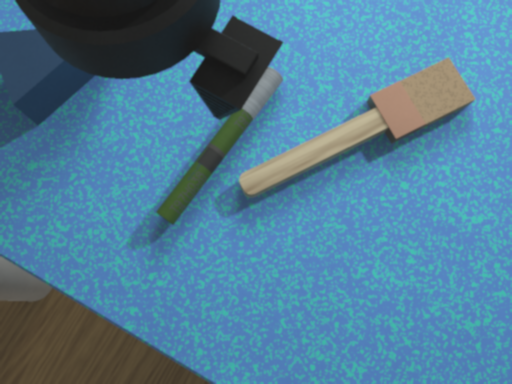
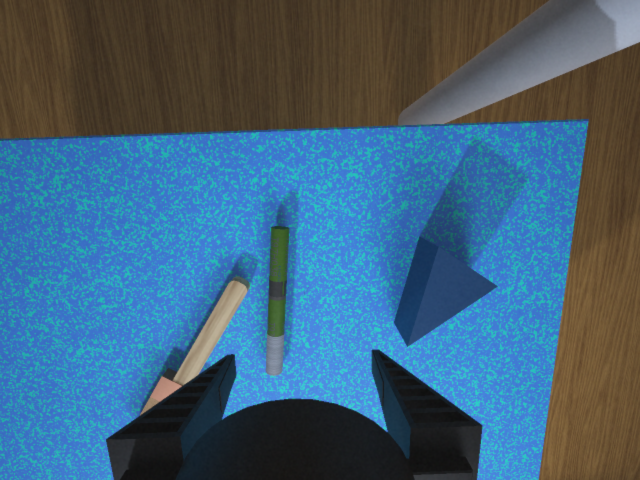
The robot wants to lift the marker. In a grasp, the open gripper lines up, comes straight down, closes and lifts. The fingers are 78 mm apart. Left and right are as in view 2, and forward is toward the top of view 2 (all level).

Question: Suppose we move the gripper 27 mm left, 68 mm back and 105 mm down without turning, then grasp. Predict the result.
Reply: It's held firmly, and lifts cleanly.
